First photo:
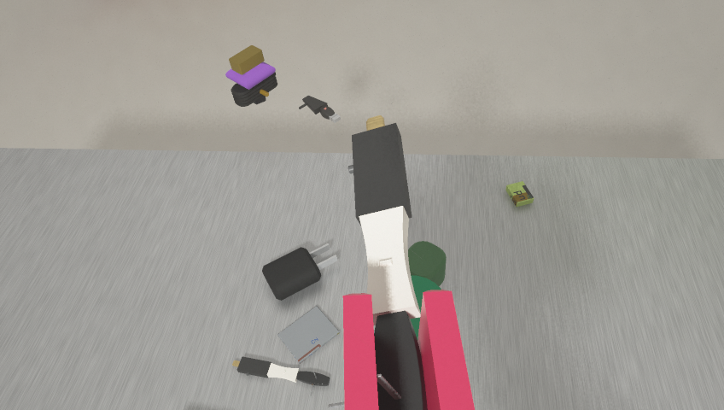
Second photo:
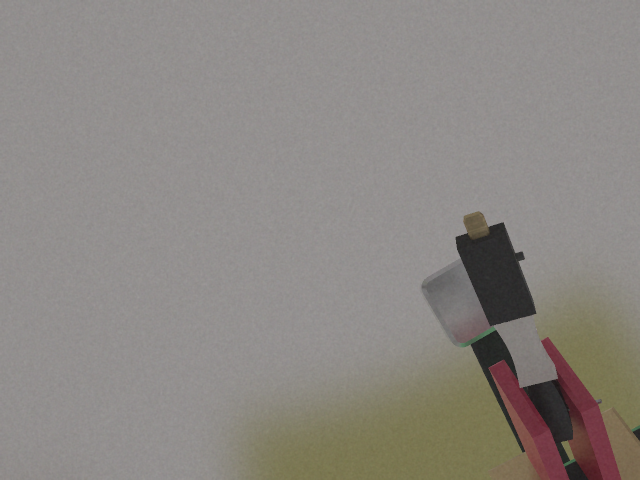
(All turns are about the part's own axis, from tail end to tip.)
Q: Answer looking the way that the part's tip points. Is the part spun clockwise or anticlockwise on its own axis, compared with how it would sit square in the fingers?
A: Anticlockwise
